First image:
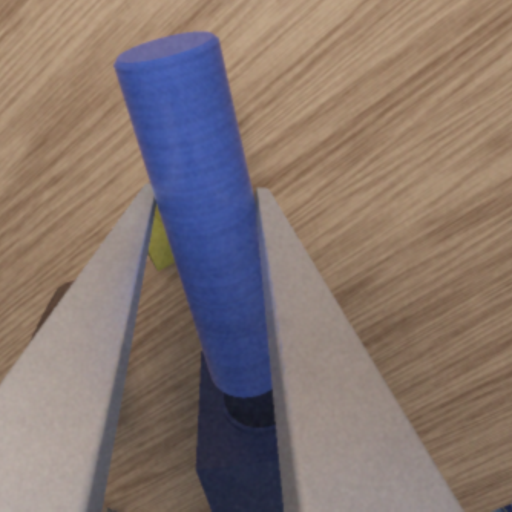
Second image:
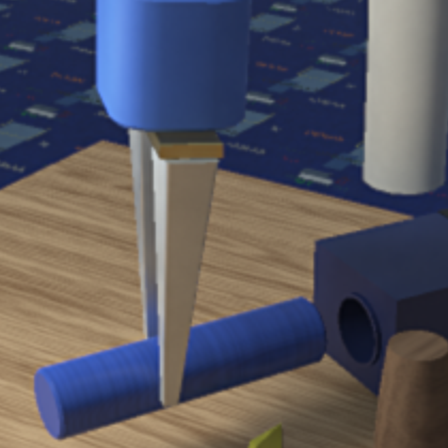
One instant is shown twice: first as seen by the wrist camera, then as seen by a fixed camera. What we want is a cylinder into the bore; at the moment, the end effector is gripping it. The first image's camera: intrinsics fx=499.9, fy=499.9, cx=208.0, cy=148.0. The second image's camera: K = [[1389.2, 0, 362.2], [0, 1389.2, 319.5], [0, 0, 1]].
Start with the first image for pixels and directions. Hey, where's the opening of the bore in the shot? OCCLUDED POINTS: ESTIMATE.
(261, 391)

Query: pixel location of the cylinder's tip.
(249, 364)

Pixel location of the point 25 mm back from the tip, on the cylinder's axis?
(236, 314)

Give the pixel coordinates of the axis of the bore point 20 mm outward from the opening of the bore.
(252, 357)

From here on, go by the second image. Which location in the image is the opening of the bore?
(356, 330)

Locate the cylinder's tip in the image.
(310, 329)

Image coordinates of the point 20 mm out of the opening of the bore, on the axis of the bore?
(318, 340)

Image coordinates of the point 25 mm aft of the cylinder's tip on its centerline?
(261, 343)

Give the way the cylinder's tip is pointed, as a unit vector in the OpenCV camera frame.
[0.84, -0.25, 0.48]

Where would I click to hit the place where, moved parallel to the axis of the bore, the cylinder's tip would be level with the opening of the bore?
(357, 316)

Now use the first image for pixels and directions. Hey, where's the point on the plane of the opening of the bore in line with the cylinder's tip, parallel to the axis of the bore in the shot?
(261, 407)

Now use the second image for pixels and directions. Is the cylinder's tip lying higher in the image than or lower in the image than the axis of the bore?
higher

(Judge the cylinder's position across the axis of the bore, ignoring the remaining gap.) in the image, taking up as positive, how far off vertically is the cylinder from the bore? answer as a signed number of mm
+6 mm

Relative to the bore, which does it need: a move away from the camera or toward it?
away

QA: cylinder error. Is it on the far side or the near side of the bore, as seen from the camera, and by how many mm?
Near side, 4 mm

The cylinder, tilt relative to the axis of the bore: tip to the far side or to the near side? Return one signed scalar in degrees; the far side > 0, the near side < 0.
-1

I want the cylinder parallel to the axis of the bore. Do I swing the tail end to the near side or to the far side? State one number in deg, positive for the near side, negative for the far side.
1

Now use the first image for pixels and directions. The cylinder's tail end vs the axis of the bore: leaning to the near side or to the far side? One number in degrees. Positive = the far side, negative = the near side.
1
